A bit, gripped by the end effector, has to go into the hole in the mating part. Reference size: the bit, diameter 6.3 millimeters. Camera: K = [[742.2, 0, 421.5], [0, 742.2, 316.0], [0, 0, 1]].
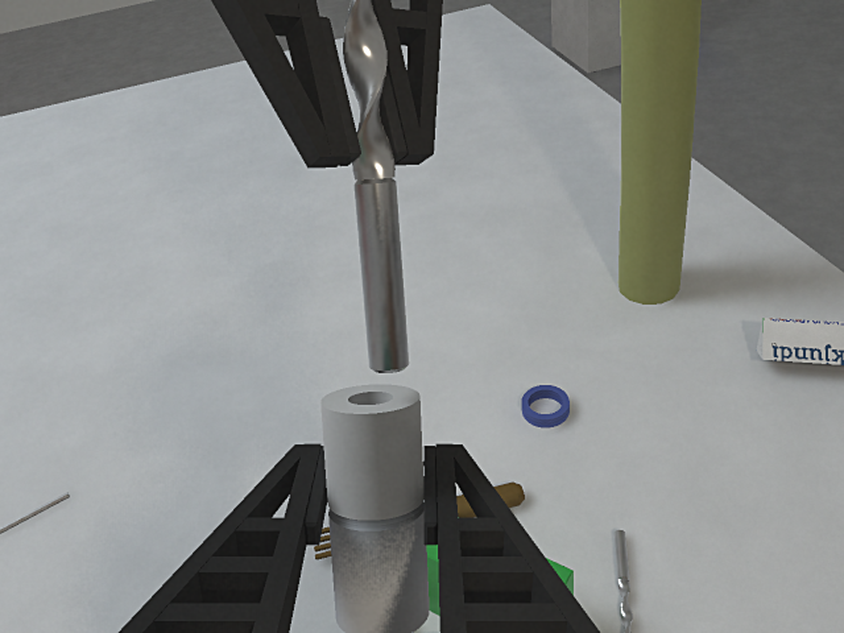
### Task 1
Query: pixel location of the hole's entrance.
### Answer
[370, 398]

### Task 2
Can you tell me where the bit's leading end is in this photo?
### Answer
[389, 368]

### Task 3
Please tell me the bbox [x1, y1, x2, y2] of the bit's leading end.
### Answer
[373, 364, 405, 373]

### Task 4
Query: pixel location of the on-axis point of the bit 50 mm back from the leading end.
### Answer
[363, 27]

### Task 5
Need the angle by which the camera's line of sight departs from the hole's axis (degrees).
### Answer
73°

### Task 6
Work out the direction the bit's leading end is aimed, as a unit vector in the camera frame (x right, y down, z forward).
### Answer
[0.07, 0.98, 0.20]

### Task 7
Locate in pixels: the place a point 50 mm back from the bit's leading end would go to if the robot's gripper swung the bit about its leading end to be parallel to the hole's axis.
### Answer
[371, 28]

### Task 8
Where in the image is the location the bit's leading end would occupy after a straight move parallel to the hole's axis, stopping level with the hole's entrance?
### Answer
[391, 402]

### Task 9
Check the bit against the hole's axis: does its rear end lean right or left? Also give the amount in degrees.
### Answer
Left, 1°

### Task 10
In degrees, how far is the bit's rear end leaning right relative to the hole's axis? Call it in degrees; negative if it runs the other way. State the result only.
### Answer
-1

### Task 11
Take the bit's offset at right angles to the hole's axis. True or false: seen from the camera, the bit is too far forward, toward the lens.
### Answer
True

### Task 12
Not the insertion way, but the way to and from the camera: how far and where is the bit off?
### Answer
2.9 mm too close to the camera

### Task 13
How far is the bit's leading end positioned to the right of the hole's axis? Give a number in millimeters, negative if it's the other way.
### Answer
3.2

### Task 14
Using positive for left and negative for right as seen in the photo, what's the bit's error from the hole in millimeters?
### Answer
-3.2 mm

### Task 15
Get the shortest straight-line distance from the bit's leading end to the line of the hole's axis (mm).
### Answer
4.3 mm
